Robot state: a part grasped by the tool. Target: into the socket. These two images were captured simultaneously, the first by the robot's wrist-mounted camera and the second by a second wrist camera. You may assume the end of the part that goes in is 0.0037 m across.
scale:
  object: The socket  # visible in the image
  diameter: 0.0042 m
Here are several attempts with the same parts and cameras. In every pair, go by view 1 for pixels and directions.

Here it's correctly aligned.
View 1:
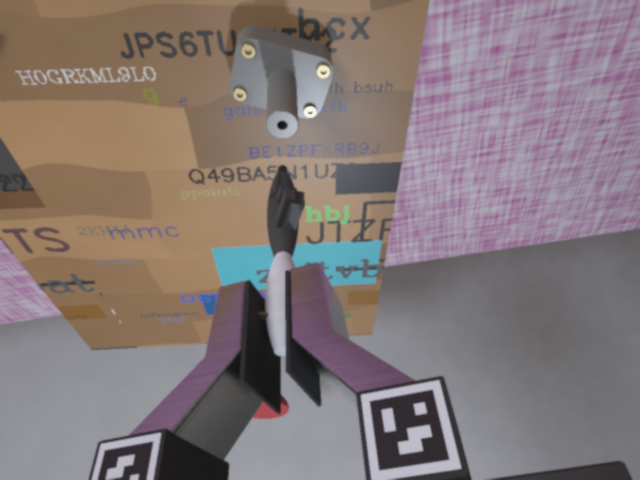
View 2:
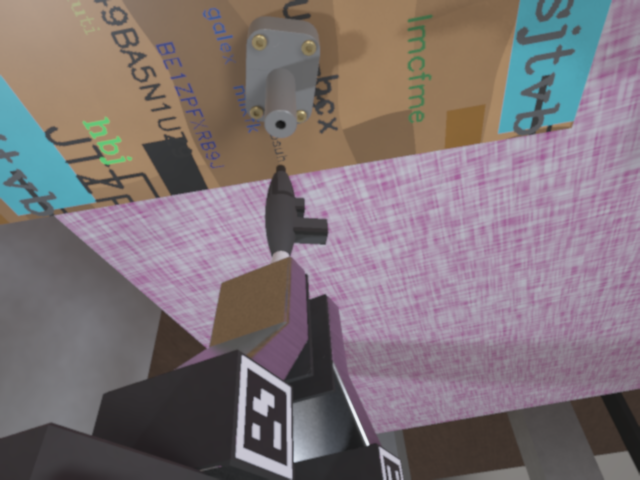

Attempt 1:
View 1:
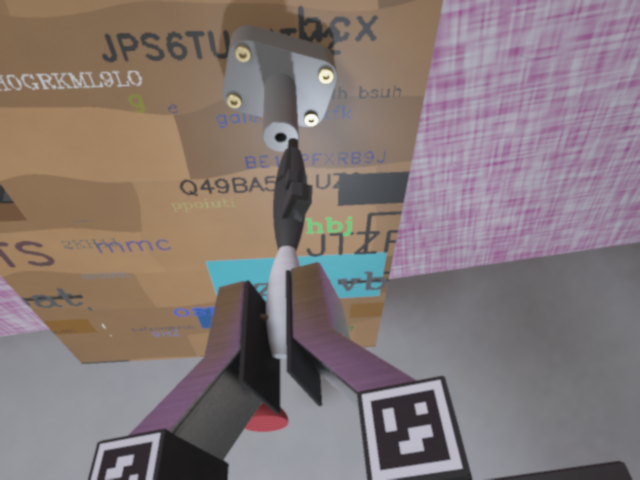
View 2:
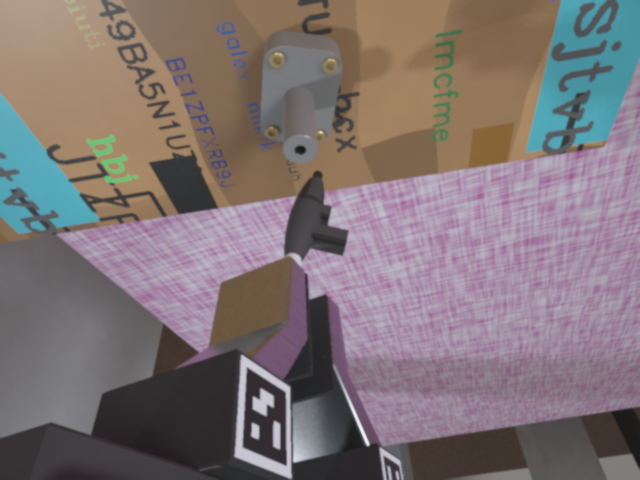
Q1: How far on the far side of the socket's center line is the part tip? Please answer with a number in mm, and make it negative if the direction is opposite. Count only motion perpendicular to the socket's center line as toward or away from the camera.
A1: -5.8
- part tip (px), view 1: (293, 141)
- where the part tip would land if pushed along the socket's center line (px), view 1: (292, 124)
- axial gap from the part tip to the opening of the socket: 10.1 mm

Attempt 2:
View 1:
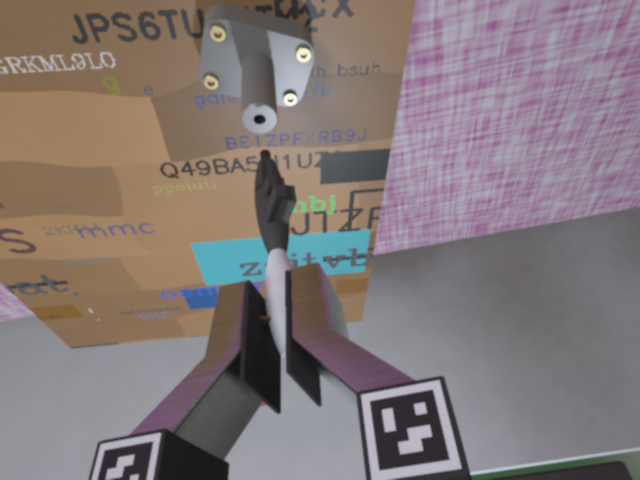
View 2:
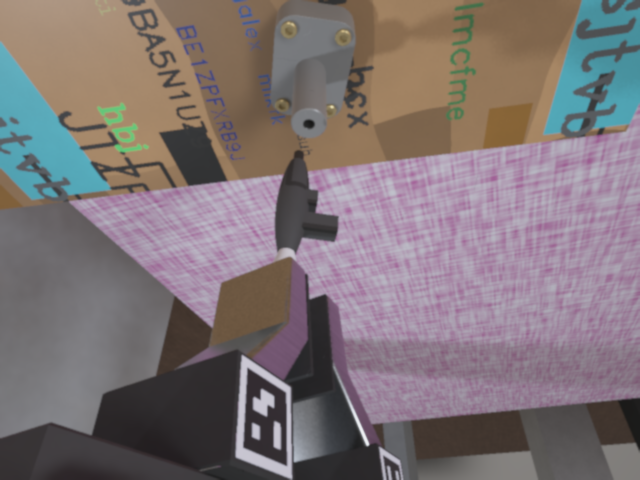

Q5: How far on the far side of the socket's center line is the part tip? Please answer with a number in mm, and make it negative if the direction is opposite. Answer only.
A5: +3.5
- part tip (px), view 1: (265, 152)
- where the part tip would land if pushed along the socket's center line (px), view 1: (263, 127)
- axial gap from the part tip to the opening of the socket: 14.5 mm

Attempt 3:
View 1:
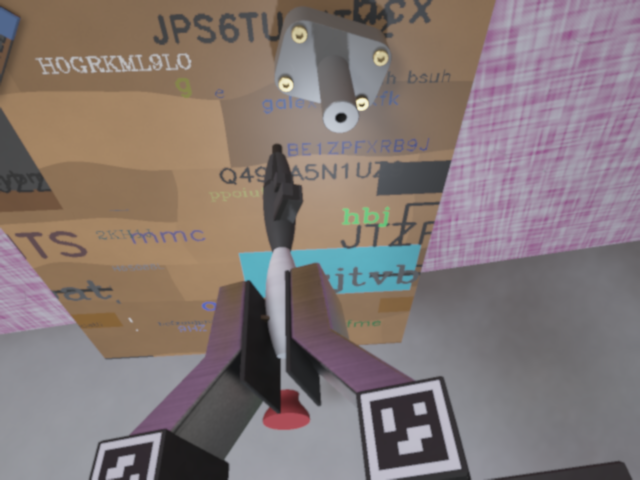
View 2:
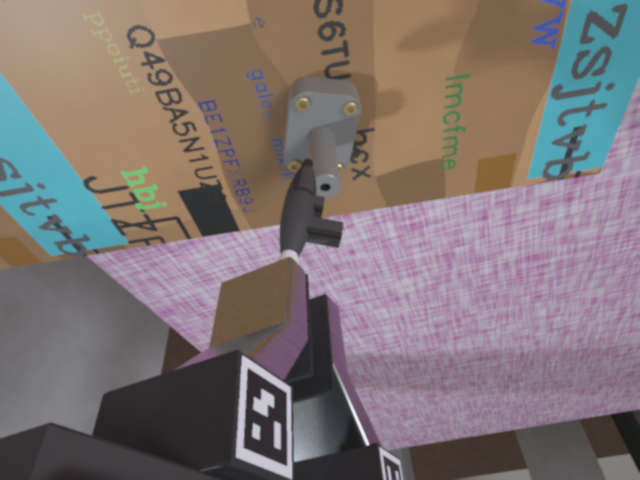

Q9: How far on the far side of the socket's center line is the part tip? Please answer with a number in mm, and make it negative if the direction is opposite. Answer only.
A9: +2.4
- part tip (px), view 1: (277, 146)
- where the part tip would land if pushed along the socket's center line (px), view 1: (277, 128)
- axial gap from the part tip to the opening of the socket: 11.3 mm

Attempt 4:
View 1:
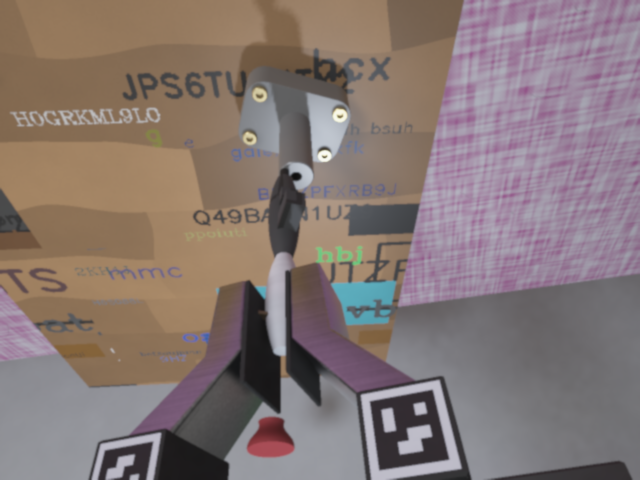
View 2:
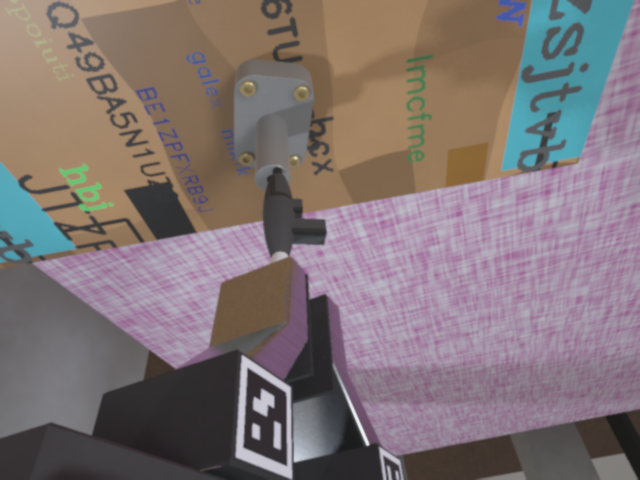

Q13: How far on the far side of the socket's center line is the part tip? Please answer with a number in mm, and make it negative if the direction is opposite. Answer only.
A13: -2.6
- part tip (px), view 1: (284, 171)
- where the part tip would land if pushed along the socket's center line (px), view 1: (284, 171)
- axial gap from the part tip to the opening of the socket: 0.4 mm

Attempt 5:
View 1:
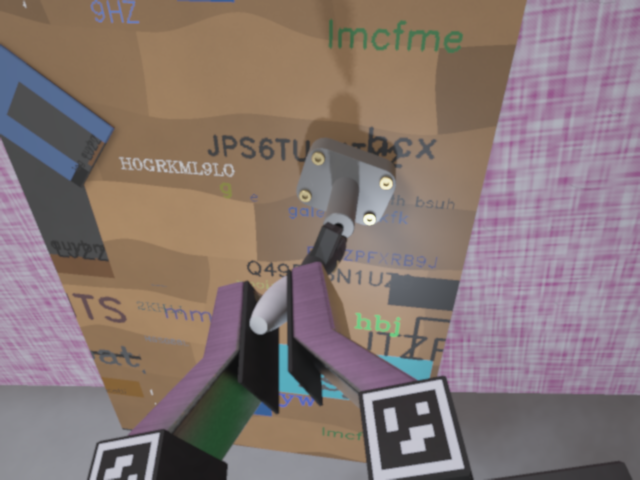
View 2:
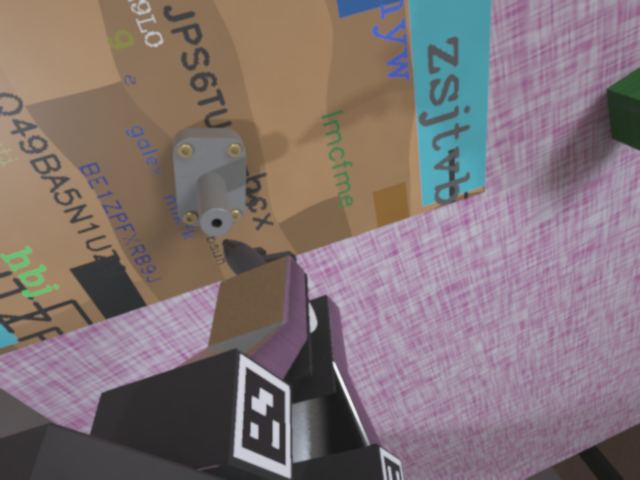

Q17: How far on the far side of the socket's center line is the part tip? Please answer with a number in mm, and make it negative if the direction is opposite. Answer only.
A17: -2.2
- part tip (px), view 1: (343, 239)
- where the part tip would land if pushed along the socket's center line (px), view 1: (345, 223)
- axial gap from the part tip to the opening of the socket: 11.7 mm
